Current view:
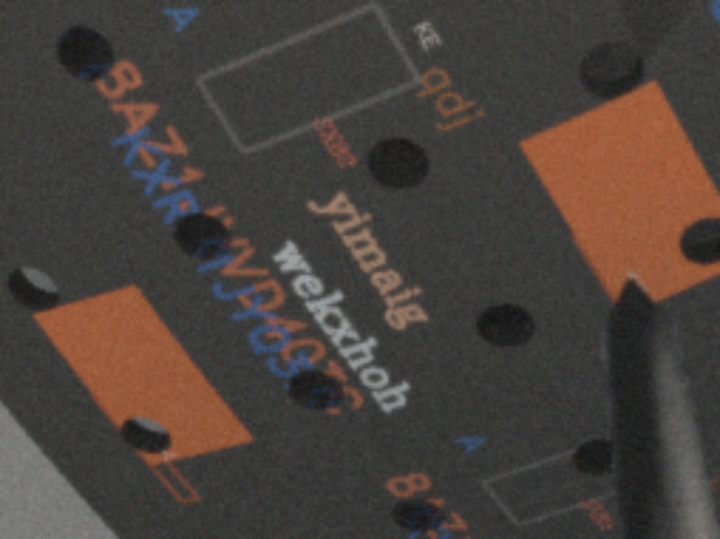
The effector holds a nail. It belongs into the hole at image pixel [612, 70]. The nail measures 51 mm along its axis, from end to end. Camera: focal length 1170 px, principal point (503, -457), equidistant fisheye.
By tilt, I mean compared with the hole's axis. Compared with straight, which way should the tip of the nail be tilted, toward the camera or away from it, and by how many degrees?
Toward the camera, 5°
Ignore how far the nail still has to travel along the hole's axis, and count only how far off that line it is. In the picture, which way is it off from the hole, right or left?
left
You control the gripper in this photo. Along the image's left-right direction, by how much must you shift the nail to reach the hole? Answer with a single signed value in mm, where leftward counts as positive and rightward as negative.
-1.8 mm
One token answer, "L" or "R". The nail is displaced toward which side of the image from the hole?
L
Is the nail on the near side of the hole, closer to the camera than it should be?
No
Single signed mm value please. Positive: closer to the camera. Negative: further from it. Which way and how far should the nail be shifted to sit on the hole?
9.5
